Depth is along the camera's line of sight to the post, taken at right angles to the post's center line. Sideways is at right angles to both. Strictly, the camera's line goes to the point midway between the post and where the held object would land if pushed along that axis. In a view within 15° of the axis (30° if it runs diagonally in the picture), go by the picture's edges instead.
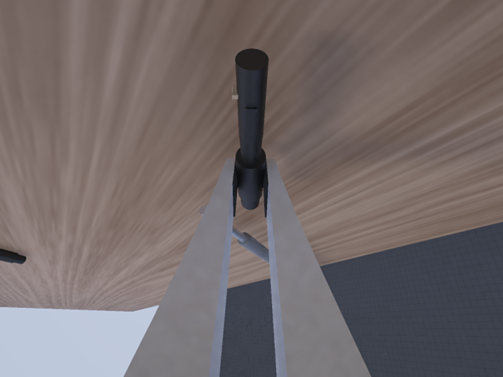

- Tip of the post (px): (203, 209)
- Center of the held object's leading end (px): (250, 201)
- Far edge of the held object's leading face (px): (243, 195)
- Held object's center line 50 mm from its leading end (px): (251, 136)
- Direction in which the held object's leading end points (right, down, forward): [-0.01, 0.48, 0.88]
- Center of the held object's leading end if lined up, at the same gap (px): (201, 208)
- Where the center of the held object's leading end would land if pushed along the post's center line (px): (251, 203)
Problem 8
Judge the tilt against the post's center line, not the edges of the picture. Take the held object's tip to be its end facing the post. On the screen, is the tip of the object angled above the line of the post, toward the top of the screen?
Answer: No
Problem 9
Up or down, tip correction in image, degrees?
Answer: Up 15.8°
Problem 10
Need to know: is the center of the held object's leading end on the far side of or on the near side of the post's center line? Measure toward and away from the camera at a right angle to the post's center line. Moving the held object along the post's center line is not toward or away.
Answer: Near side
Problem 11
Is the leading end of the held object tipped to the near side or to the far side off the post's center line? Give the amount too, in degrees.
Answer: Far side, 15.8 degrees
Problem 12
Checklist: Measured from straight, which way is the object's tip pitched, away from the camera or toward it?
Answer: The tip is pitched 15.8° away from the camera.
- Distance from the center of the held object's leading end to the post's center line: 27.9 mm
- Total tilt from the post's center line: 22.2 degrees
